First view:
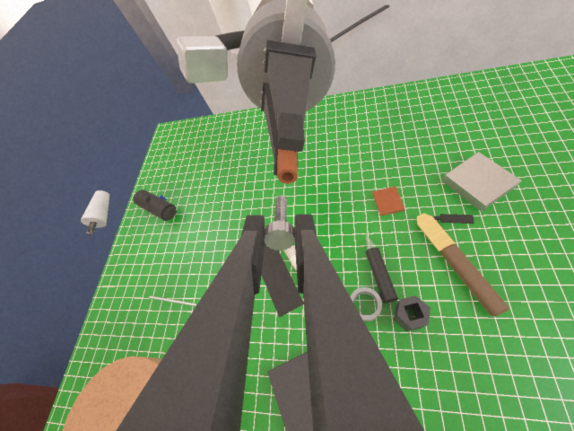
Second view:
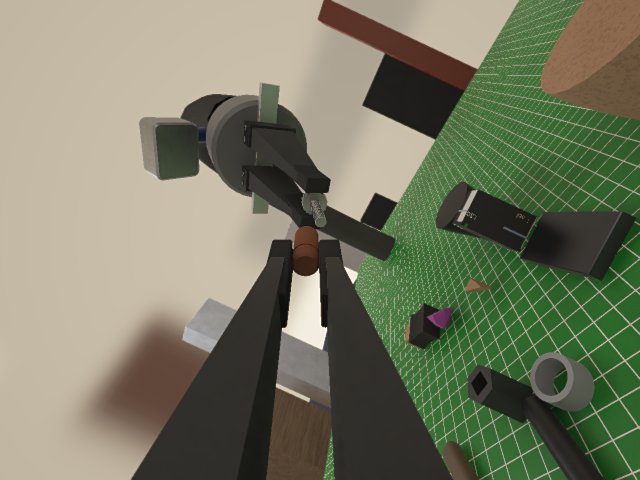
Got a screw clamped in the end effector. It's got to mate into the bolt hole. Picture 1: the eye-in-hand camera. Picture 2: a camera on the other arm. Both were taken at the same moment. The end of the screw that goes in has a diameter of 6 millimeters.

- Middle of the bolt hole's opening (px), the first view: (287, 176)
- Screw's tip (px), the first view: (281, 199)
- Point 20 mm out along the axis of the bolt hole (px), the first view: (288, 204)
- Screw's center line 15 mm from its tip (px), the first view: (280, 219)
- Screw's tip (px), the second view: (320, 222)
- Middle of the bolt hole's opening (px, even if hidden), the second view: (306, 236)
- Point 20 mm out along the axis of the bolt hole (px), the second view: (307, 219)
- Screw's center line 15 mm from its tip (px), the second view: (316, 209)
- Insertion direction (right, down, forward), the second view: [0.02, 0.45, -0.89]
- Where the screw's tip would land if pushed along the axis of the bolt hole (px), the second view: (321, 231)
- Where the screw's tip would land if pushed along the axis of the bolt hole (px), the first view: (281, 185)

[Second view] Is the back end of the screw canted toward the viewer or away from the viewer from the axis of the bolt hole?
Toward

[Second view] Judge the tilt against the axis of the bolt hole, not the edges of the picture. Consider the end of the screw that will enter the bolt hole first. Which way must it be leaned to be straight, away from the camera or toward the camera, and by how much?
Toward the camera, 3°

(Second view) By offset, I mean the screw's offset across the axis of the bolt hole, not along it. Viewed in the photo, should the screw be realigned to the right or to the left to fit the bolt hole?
Left

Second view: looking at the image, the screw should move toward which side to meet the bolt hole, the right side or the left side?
the left side

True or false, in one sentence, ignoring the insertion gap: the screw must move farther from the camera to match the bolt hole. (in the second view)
True, it must move farther from the camera.

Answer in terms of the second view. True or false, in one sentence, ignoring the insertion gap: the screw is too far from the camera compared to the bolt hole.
False, it is not too far from the camera.

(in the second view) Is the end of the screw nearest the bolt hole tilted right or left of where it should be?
right

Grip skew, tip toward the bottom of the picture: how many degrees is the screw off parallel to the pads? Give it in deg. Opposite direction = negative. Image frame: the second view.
1
